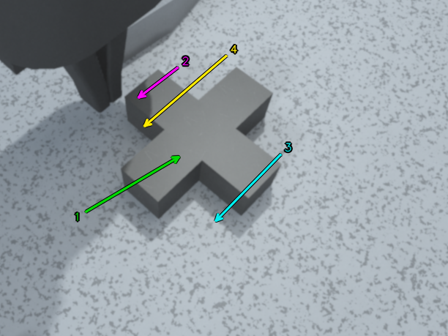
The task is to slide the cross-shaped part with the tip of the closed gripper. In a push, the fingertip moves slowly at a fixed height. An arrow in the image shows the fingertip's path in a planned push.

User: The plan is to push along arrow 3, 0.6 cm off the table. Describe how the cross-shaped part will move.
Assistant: It slides, and turns clockwise by about 50° (seen from above).
